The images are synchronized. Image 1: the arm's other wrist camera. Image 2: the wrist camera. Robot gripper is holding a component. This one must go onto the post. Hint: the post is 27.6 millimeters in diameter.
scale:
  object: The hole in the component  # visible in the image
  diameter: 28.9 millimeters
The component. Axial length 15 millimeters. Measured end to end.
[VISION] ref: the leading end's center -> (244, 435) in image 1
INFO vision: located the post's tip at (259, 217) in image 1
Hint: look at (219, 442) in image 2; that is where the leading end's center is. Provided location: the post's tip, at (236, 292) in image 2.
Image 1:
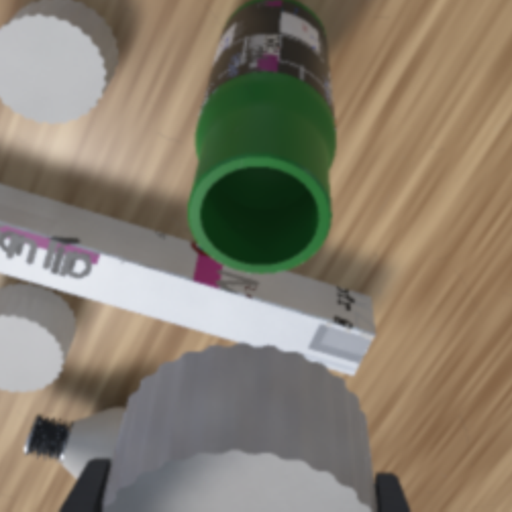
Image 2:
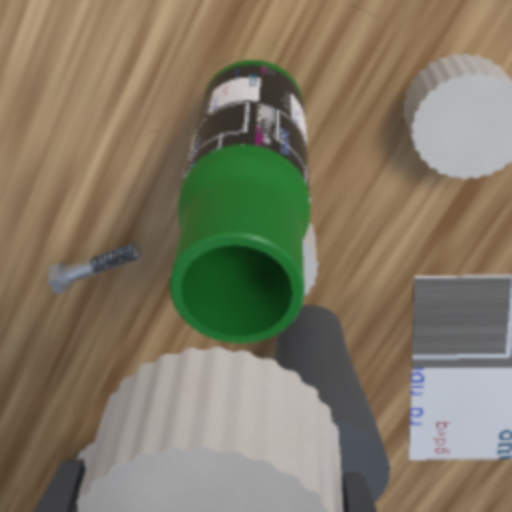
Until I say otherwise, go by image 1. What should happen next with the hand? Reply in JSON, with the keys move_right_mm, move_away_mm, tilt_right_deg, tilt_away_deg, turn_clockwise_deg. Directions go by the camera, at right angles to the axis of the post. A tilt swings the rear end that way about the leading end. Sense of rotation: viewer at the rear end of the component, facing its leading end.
{"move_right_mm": -0.5, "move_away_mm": -7.4, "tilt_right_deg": -1, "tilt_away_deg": -1, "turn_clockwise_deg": 0}
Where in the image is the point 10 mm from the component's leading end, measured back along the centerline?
(240, 507)
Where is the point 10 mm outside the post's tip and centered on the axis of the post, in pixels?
(256, 252)
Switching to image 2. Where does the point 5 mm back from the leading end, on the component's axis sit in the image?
(215, 475)
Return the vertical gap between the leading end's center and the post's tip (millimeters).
39.8
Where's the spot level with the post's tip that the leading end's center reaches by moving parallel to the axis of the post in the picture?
(236, 261)
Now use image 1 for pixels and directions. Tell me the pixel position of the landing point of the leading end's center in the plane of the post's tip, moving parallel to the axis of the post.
(259, 249)
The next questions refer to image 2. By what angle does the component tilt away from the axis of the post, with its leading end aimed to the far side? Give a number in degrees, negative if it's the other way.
0.9
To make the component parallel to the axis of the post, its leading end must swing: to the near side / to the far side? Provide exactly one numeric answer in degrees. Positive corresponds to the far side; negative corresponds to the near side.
-0.9
